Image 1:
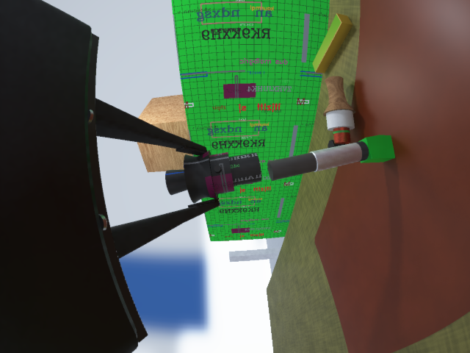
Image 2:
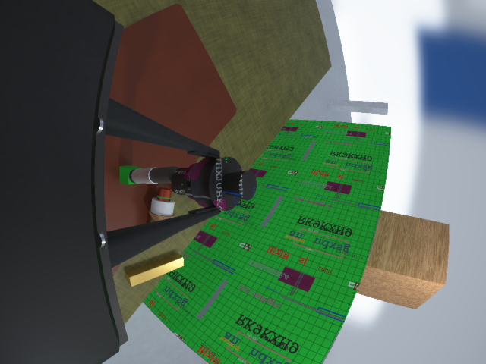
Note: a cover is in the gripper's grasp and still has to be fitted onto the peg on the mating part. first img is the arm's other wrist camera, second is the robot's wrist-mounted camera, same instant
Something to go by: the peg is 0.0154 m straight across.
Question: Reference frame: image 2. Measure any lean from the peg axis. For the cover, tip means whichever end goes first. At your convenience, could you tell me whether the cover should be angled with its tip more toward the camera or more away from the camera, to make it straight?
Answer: Away
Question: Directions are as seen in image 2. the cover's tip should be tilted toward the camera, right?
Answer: no
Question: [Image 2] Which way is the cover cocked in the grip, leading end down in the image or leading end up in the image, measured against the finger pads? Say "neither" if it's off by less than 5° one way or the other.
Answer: neither
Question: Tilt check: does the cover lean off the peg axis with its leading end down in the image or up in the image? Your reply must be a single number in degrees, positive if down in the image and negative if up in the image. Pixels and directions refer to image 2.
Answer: -2
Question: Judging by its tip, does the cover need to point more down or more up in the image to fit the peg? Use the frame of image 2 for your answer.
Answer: down
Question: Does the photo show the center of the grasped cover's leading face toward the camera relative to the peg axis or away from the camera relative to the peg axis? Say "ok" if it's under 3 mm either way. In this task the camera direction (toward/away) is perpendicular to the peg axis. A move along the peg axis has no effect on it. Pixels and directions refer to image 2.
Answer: ok
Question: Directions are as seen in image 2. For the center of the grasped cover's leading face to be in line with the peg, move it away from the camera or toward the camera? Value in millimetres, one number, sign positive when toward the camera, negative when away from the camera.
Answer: +1.6
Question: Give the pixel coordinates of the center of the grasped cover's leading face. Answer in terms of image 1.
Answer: [258, 166]
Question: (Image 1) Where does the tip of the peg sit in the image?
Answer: [270, 171]
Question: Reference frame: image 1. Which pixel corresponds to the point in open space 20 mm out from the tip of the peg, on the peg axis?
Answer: [245, 176]
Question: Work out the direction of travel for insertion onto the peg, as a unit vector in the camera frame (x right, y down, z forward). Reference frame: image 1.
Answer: [0.98, -0.21, 0.03]
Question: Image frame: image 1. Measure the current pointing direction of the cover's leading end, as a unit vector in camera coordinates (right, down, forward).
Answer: [0.98, -0.17, 0.00]
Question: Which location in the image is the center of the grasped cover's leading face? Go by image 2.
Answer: [181, 180]
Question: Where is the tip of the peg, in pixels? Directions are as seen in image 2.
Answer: [175, 174]
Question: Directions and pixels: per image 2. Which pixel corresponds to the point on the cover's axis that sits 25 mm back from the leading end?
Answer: [200, 182]
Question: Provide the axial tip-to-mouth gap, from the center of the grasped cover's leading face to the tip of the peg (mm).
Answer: 8.0
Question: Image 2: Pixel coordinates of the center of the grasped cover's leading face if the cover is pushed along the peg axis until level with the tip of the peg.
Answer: [176, 180]
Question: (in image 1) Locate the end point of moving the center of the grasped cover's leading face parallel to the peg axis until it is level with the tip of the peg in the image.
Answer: [268, 164]
